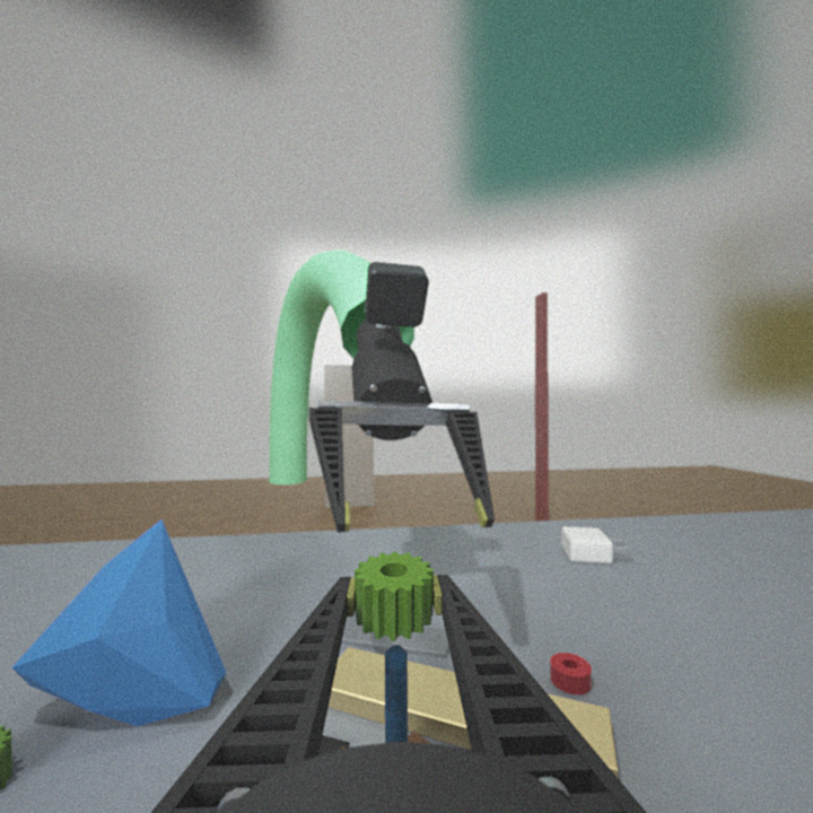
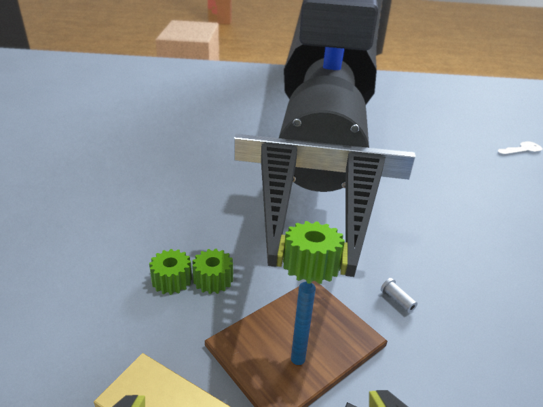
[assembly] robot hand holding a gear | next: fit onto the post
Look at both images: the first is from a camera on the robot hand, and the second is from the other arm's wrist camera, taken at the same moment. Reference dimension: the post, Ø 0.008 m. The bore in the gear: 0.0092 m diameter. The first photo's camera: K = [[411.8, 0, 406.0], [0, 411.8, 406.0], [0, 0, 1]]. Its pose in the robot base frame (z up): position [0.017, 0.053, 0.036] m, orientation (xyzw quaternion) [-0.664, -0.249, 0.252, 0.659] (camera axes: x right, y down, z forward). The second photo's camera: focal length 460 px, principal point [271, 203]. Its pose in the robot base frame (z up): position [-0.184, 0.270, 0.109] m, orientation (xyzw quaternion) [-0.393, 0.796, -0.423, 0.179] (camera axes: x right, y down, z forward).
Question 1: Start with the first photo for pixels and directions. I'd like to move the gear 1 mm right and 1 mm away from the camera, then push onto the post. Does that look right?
Not yet. Swing the gear's upper end 6 degrees away from the camera, pivoting on its leading end. Then make that move, and slide it straight on.
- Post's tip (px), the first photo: [396, 648]
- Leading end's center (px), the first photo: [394, 614]
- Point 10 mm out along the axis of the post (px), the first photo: [395, 619]
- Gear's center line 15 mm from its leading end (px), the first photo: [394, 572]
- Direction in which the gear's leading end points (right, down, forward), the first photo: [0.00, 0.99, 0.12]
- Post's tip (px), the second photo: [307, 285]
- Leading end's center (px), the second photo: [311, 265]
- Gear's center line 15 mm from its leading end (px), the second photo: [314, 238]
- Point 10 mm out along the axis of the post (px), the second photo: [309, 269]
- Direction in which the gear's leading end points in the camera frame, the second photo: [-0.06, 0.87, 0.48]
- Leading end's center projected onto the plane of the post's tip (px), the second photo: [308, 284]
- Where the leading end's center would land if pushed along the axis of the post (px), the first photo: [394, 649]
